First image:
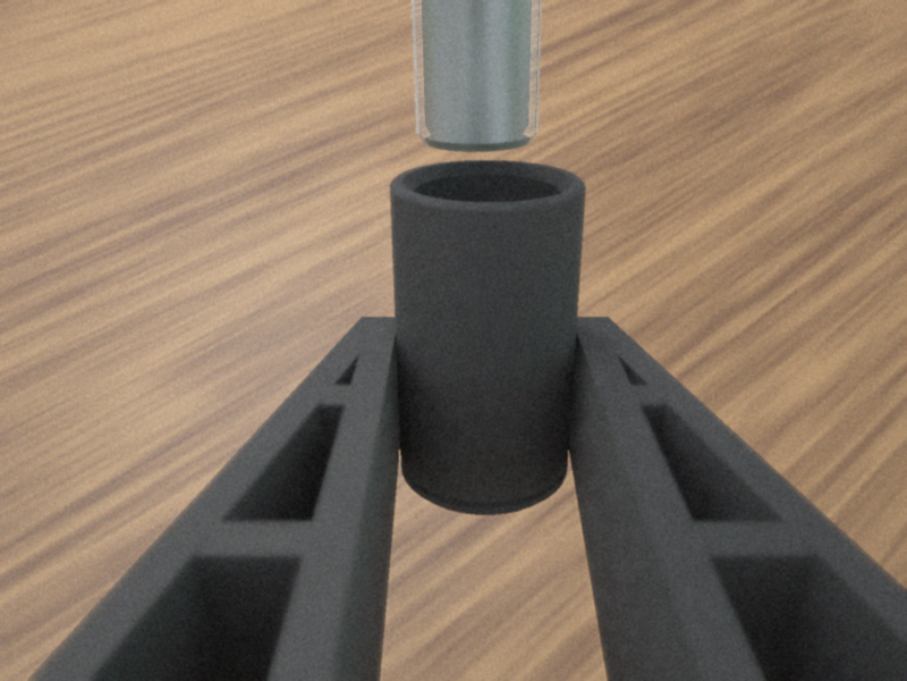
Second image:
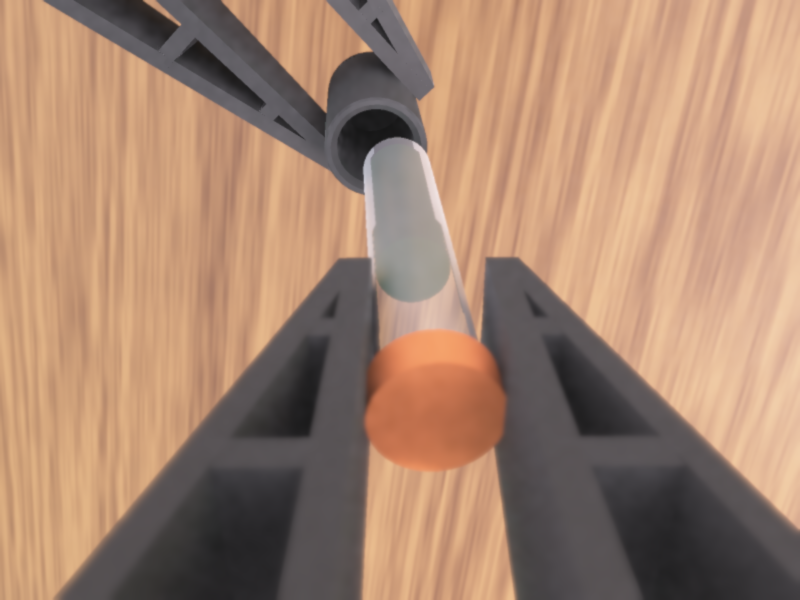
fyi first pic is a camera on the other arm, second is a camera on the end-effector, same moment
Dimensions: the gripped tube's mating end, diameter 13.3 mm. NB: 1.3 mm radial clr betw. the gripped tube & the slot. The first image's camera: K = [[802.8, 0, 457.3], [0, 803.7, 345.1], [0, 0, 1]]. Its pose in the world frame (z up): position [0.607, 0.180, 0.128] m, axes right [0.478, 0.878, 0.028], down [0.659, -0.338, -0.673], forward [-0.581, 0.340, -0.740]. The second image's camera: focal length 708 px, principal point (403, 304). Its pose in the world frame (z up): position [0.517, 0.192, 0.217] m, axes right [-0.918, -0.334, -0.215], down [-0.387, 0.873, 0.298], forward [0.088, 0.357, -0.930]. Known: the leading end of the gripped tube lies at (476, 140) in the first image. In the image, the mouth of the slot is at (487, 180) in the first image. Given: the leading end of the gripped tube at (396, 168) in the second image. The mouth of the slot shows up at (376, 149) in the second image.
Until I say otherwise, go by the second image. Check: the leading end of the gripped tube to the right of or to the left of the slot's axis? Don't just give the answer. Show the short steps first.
Leading end at (396, 168), slot at (376, 149)
Gap along the axis ≈ 3.3 mm
Pushed straight in, it lands at (395, 161)
Its miss has a component of 17.6 px right
Scale that way ≈ 4.95 px/mm
Offset = 17.6 / 4.95 = 3.6 mm
Answer: right
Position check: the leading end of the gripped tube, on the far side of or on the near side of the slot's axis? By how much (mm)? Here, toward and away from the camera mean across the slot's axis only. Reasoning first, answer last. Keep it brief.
The second image: leading end at (396, 168), slot at (376, 149)
The first image: leading end at (476, 140), slot at (487, 180)
Let g be the gap along the axis, d the offset away from the second image's camera, and s the offset to the right in the second image
s ≈ 3.6 mm
In the second image it looks 4.0 mm out along the axis: 0.36 g + 0.93 d - 0.03 s = 4.0
In the first image it looks 4.3 mm out along the axis: 0.97 g + 0.19 d + 0.13 s = 4.3
Solving: g = 3.3 mm, d = 3.1 mm
Answer: 3.1 mm to the far side
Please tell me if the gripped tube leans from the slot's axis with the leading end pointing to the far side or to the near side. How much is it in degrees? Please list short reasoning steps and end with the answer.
If it were straight, the gripped tube would be seen about 23° from end-on
It's seen about 22° from end-on
Its tail end leans 23 - 22 = 1° to the near side, so its leading end points to the far side
Answer: 1 degree to the far side
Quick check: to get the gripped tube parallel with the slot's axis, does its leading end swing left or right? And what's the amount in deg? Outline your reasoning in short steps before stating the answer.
Leading end at (396, 168)
50 mm back along its center line: (418, 301)
If it were straight, that would be at (418, 306)
The difference has a component of 0.0 px left
At about 7.13 px/mm, that's 0.0 / 7.13 = 0.0 mm
Its tail end leans asin(0.0 / 50) = 0° that way
Answer: 0 degrees
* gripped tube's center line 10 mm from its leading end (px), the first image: (476, 43)
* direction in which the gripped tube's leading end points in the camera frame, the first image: [0.01, 0.90, 0.44]
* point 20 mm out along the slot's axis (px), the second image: (380, 190)
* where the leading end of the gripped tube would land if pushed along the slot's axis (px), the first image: (476, 170)
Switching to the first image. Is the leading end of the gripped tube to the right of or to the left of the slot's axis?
left
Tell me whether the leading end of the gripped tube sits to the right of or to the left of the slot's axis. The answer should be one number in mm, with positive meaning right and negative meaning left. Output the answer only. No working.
-1.2
